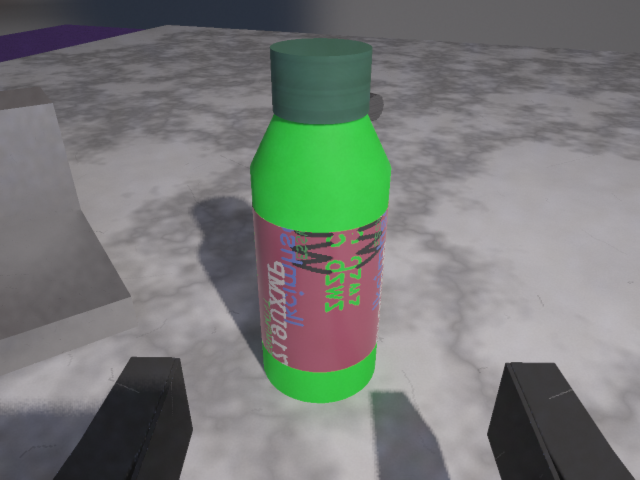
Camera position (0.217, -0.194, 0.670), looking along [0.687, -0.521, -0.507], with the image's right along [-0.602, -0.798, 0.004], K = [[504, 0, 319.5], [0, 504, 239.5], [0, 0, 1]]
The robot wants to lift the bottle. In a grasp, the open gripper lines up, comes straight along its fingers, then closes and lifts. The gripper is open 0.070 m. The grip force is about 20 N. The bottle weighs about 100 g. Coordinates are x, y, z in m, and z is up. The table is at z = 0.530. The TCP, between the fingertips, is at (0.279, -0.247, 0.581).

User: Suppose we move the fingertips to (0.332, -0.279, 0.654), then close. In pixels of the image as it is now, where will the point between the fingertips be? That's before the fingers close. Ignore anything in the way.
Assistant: (315, 12)

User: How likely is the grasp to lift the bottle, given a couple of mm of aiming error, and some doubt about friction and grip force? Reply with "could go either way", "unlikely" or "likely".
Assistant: likely

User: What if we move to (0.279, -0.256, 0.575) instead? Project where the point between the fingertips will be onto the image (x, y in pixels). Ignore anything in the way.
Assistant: (370, 397)

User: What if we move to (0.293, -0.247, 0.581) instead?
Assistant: (304, 361)

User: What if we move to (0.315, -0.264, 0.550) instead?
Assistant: (310, 370)

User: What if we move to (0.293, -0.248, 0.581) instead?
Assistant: (308, 357)

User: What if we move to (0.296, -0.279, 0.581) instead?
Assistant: (389, 303)

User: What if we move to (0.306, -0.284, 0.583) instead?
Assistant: (381, 277)

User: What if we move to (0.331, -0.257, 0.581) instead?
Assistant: (259, 277)
